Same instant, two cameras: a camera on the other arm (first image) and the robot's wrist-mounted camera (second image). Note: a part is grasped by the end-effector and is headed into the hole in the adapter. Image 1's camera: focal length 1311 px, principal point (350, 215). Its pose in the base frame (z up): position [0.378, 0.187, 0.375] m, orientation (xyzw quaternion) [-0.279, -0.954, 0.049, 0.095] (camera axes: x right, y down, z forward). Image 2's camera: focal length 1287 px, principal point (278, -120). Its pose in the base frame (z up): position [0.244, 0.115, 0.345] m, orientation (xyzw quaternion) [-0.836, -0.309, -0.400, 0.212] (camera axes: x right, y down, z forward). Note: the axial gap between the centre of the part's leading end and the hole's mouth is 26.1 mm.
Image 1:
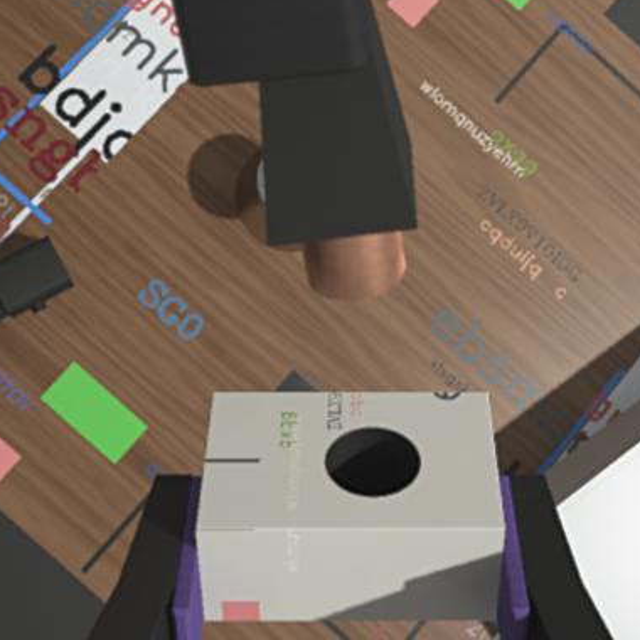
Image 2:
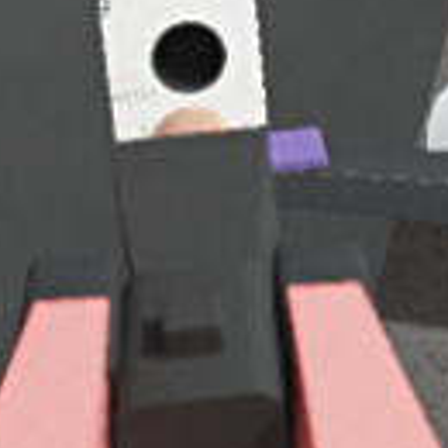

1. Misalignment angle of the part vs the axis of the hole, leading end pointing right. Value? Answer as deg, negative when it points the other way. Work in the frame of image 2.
+7
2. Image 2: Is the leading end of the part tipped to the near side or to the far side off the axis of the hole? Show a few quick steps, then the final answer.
Leading end at (193, 141)
50 mm back along its center line: (203, 428)
If it were straight, that would be at (248, 355)
The difference has a component of 60.4 px to the far side
At about 9.77 px/mm, that's 60.4 / 9.77 = 6.2 mm
Its tail end leans asin(6.2 / 50) = 7° that way, so its leading end points to the near side
Answer: Near side
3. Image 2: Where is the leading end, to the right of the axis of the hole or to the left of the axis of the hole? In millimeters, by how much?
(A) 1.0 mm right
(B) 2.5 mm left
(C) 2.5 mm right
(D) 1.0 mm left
B
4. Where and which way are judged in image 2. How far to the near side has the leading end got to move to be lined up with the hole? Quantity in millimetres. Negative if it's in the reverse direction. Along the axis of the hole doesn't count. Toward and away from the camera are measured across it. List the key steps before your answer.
Image 2: leading end at (193, 141), hole at (188, 57)
Image 1: leading end at (356, 275), hole at (372, 461)
Let g be the gap along the axis, d the offset away from image 2's camera, and s the offset to the right in image 2
s ≈ -2.5 mm
In image 2 it looks 10.3 mm out along the axis: 0.34 g + 0.94 d + 0.02 s = 10.3
In image 1 it looks 19.8 mm out along the axis: 0.7 g - 0.12 d - 0.7 s = 19.8
Solving: g = 26.1 mm, d = 1.6 mm
Answer: +1.6
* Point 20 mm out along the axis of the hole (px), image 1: (374, 331)
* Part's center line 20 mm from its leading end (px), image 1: (329, 109)
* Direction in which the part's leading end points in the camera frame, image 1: [0.14, 0.86, 0.49]
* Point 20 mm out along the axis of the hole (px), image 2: (203, 106)
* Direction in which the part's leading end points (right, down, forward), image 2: [-0.08, -0.34, 0.94]
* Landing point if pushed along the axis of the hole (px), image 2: (175, 72)
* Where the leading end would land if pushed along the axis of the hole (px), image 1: (356, 447)
